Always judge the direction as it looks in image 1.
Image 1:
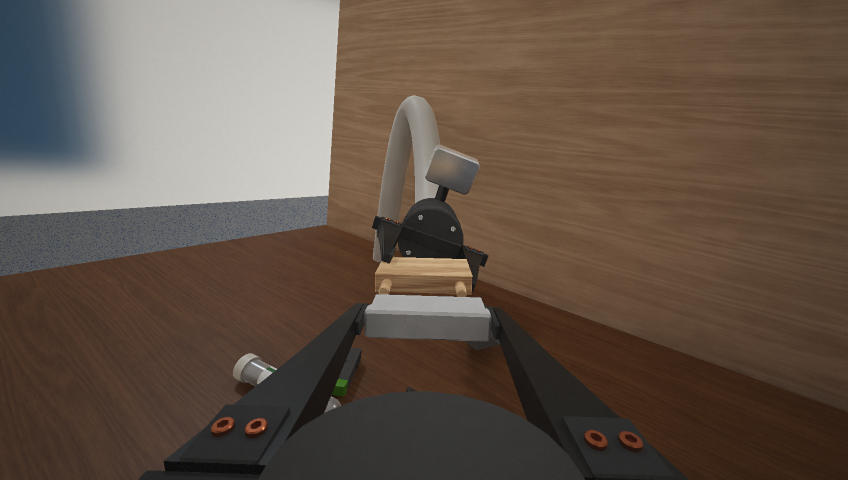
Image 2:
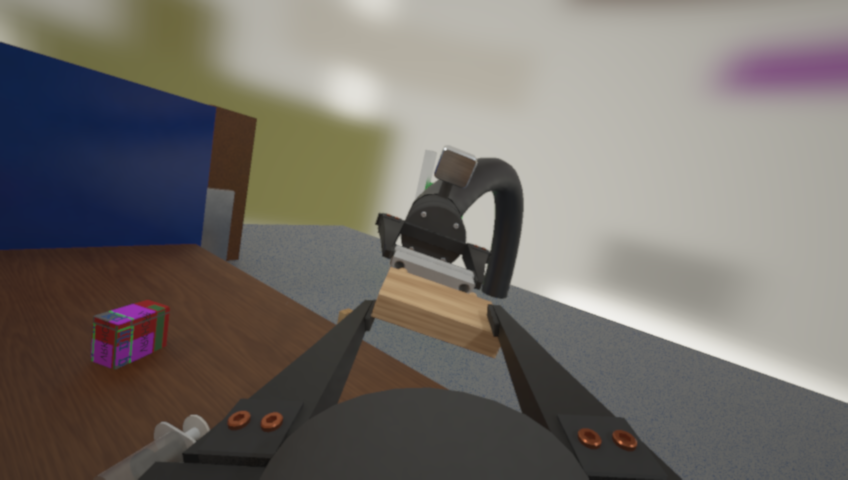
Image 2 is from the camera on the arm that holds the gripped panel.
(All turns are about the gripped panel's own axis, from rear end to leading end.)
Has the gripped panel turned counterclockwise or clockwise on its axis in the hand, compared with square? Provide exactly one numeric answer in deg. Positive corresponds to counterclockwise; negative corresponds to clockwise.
18

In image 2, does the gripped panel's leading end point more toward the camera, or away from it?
Away

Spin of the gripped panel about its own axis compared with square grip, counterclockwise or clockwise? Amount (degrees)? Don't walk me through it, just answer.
Counterclockwise, 18°
